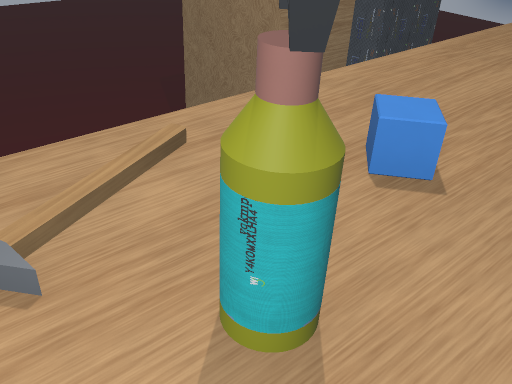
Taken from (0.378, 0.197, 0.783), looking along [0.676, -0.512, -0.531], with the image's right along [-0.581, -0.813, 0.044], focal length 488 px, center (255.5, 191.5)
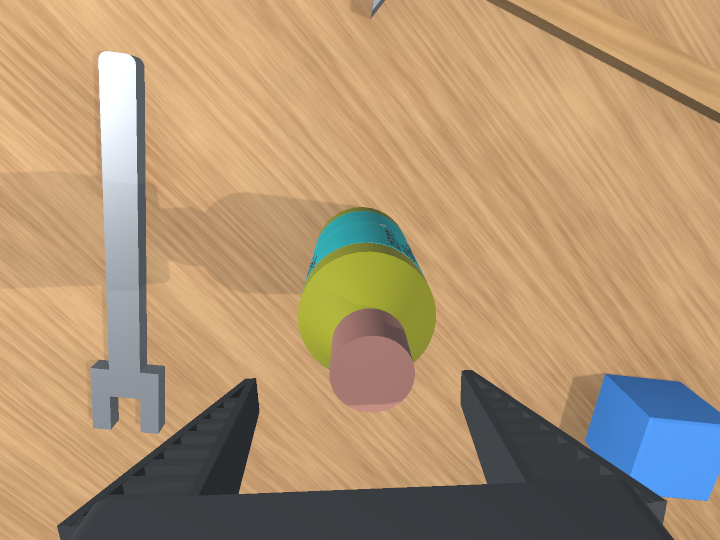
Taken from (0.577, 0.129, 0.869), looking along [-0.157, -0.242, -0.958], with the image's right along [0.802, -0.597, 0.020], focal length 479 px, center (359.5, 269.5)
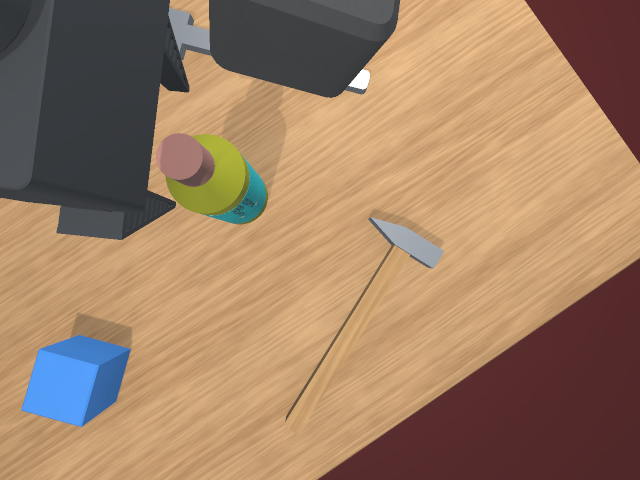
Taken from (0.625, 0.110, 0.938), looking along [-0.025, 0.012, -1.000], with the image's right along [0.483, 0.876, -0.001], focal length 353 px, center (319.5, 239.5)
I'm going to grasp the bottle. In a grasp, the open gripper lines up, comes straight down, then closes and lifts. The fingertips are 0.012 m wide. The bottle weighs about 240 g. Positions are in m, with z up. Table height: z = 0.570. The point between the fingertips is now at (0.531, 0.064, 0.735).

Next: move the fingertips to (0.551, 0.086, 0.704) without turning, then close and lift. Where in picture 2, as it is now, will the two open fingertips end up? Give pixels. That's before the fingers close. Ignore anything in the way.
(275, 275) and (452, 269)

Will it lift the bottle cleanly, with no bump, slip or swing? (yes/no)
no
